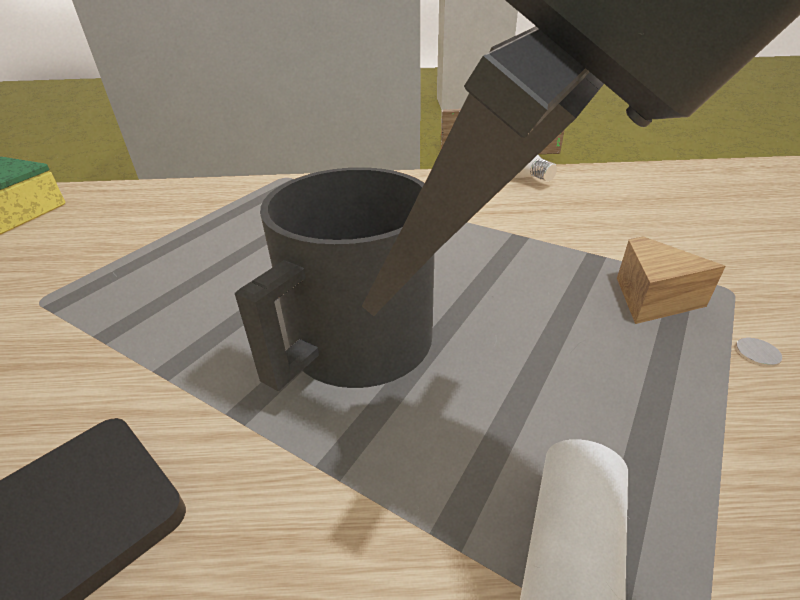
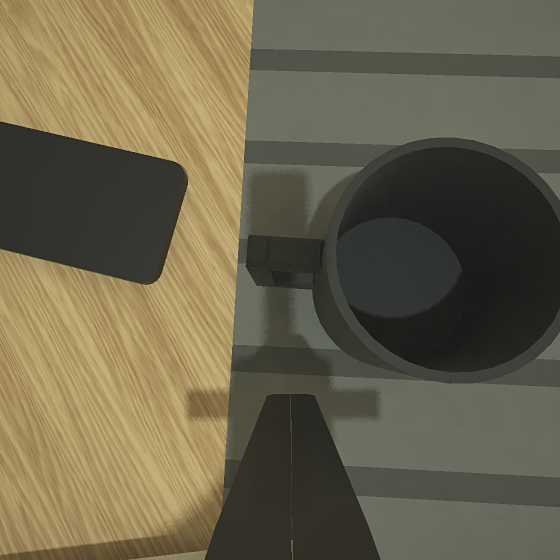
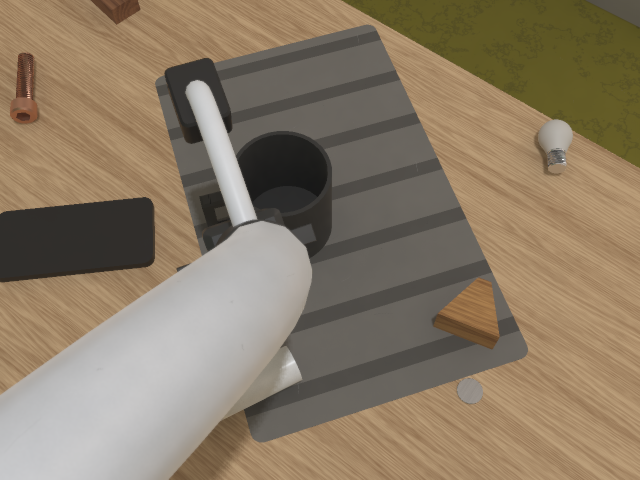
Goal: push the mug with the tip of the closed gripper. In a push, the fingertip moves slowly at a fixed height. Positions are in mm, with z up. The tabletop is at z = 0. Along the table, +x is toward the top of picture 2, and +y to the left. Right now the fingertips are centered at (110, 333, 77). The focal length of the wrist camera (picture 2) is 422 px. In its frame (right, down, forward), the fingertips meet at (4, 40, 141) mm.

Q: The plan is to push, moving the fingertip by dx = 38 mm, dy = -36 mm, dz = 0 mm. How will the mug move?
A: It slides along with almost no turn.
